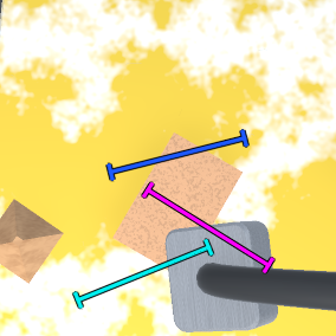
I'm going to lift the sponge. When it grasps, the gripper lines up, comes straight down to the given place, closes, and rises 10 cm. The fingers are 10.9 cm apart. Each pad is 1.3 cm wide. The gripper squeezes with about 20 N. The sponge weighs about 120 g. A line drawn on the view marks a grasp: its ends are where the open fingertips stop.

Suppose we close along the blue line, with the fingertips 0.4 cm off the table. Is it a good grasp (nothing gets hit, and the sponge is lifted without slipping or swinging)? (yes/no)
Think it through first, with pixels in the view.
Open fingertips: (110, 172) and (244, 138)
Way in: clear.
The fingers overlap it by 2.2 cm from their tips.
They meet a corner or a slope.
That's too steep for friction to hold.
Answer: no
